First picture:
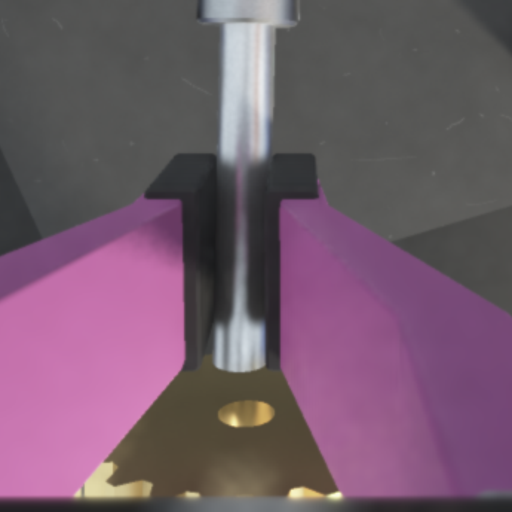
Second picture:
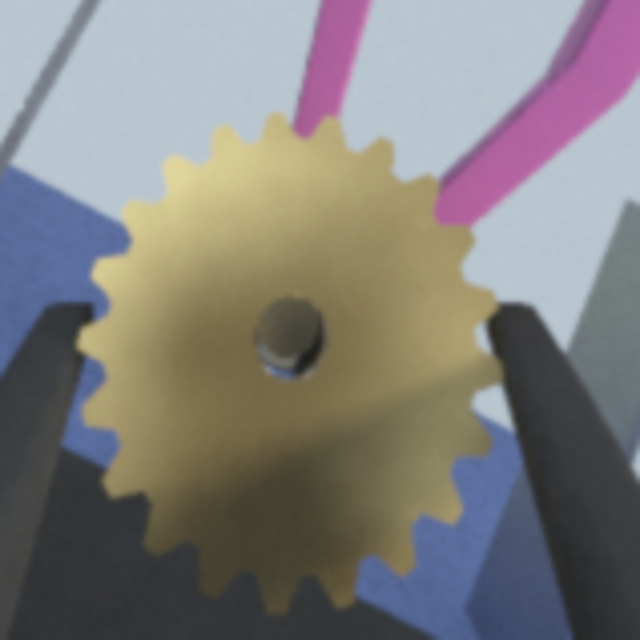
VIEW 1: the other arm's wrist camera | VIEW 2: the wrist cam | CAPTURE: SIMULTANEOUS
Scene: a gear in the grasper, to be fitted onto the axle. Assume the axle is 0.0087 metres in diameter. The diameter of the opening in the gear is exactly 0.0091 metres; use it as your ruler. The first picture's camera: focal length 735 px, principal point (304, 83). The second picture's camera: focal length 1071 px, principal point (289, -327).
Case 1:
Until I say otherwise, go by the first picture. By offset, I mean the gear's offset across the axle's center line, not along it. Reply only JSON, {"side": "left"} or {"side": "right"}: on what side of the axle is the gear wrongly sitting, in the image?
{"side": "right"}
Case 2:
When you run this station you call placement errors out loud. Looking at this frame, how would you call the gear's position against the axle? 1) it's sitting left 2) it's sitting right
2
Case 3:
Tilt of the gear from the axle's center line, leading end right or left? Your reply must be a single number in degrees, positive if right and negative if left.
-1
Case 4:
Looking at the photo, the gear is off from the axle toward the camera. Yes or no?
No
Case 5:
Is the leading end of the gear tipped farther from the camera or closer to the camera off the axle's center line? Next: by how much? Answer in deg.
1 degree farther
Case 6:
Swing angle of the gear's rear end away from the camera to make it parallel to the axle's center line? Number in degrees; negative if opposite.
1
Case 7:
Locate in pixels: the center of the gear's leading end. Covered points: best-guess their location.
(246, 413)
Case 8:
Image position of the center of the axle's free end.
(239, 360)
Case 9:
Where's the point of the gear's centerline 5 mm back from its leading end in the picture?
(246, 444)
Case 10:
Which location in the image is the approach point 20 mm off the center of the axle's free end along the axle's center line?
(237, 485)
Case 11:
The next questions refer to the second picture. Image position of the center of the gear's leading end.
(289, 336)
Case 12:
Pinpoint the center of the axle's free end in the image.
(287, 322)
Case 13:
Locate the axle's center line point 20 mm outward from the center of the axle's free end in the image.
(287, 322)
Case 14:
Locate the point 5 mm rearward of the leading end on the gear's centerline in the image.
(290, 337)
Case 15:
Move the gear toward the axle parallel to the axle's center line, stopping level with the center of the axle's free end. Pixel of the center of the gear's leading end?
(289, 335)
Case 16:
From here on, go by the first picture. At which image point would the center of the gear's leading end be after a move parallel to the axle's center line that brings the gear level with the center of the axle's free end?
(247, 357)
